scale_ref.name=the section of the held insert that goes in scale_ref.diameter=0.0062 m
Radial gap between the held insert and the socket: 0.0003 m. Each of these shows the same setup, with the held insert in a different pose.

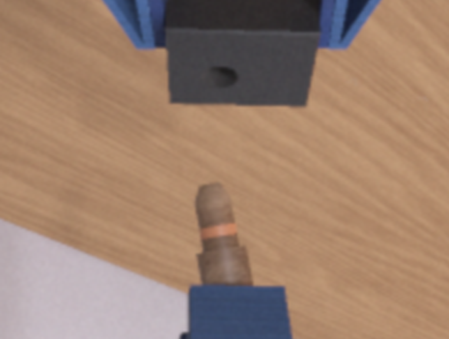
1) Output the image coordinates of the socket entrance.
(220, 77)

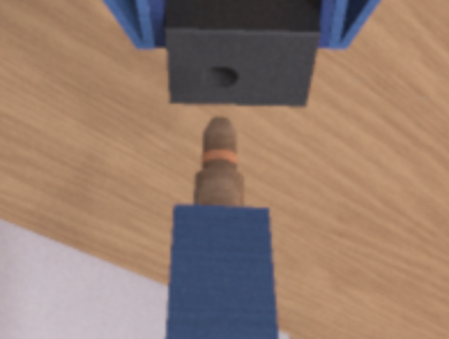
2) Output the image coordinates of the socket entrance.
(220, 77)

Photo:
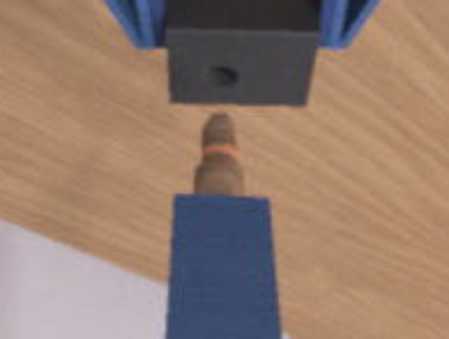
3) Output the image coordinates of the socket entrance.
(220, 77)

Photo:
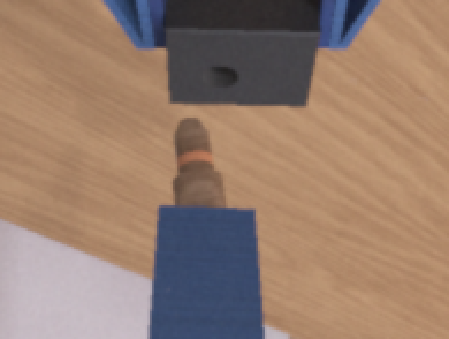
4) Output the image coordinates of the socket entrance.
(220, 77)

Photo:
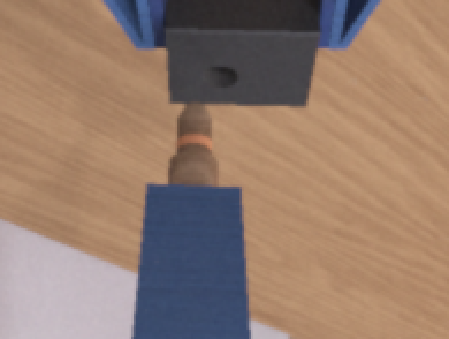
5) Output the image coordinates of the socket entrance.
(220, 77)

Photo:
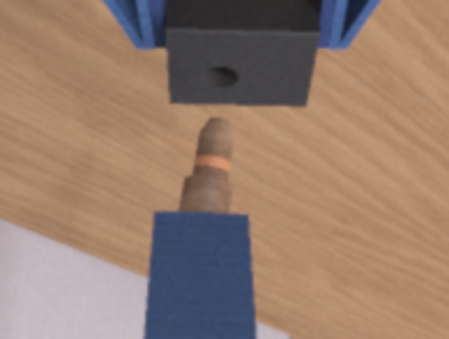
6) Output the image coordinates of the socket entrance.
(220, 77)

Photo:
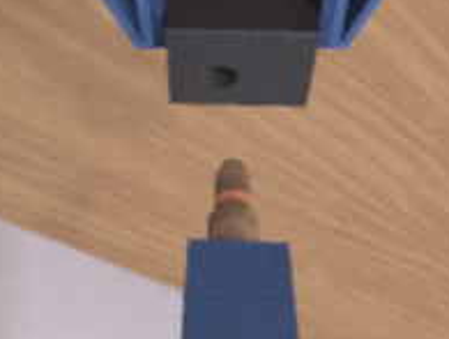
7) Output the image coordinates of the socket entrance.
(220, 77)

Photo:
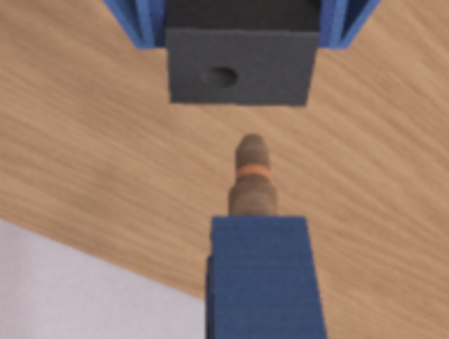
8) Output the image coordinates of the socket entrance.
(220, 77)
